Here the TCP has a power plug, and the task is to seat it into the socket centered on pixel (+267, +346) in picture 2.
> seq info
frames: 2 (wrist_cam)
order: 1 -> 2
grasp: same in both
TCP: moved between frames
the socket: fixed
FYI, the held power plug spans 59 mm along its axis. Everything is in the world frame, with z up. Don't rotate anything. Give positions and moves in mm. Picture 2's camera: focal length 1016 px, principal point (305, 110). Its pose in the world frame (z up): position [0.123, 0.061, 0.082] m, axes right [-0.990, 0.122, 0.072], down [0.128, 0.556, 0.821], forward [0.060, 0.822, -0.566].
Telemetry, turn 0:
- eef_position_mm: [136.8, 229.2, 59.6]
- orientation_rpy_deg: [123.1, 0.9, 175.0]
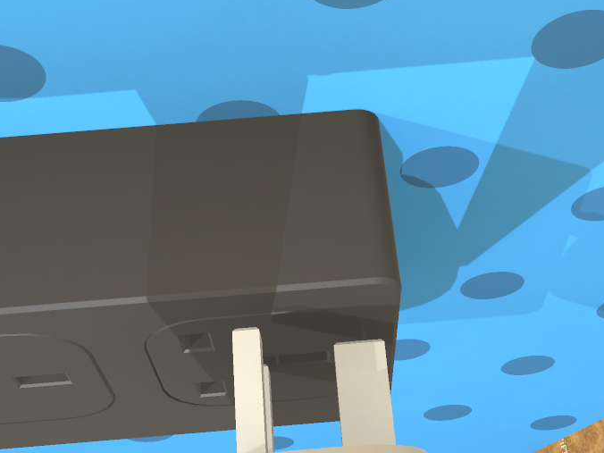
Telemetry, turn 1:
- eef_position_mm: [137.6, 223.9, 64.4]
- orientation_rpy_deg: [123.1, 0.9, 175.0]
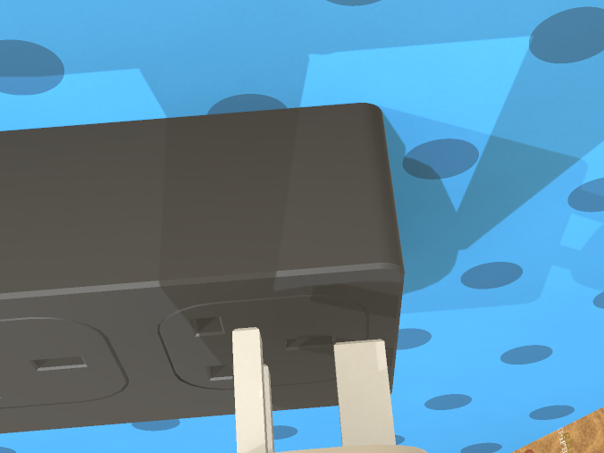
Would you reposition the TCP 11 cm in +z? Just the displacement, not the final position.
[0.0, 0.0, 110.0]

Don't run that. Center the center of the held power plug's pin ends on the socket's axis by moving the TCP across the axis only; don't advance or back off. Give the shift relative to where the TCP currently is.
[9.3, 17.0, 0.0]
